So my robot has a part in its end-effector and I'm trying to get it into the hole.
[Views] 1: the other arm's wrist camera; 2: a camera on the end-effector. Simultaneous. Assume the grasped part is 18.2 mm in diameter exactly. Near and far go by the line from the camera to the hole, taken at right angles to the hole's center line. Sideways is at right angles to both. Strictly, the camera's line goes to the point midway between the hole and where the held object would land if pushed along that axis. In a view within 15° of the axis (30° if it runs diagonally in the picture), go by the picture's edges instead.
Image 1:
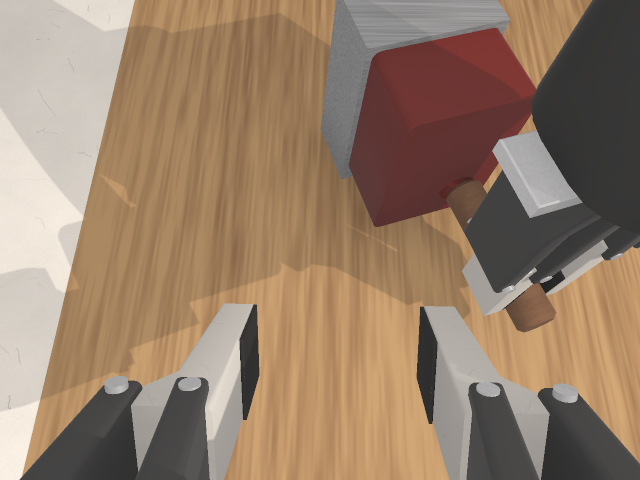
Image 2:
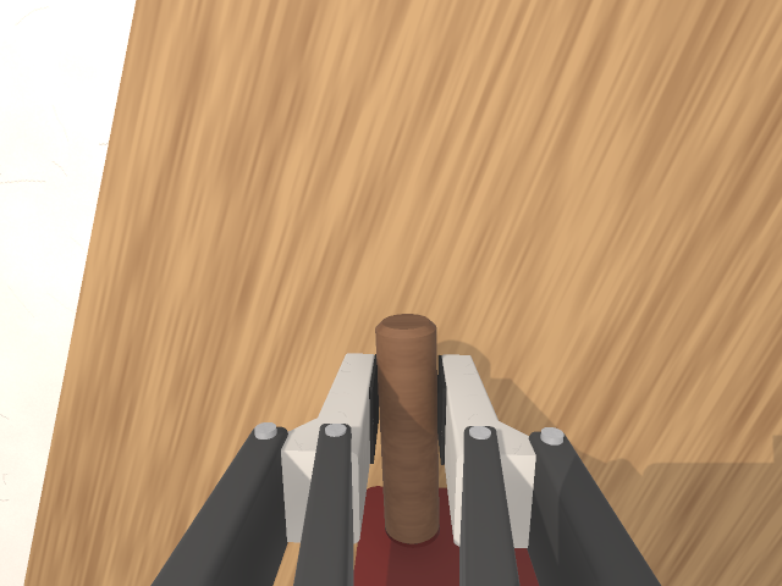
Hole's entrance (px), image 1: (456, 187)
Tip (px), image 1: (461, 188)
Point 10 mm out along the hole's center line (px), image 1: (464, 204)
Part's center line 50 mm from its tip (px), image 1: (512, 278)
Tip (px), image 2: (412, 528)
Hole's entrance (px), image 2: (412, 526)
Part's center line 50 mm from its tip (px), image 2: (407, 393)
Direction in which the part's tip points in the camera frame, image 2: [0.04, 0.96, 0.27]
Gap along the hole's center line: 0.0030 m
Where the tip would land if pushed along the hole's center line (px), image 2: (412, 535)
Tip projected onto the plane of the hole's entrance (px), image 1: (459, 183)
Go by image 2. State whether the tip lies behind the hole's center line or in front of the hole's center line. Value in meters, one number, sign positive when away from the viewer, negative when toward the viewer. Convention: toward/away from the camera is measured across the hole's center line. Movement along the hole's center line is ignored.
-0.0041
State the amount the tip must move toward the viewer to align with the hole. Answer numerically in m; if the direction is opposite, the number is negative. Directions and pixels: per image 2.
-0.0041
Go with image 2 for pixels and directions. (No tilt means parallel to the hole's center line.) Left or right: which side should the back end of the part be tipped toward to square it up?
Right
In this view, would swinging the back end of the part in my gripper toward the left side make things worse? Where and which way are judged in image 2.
Yes
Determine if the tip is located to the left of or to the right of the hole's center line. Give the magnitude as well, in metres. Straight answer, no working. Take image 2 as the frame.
Left, 0.0001 m
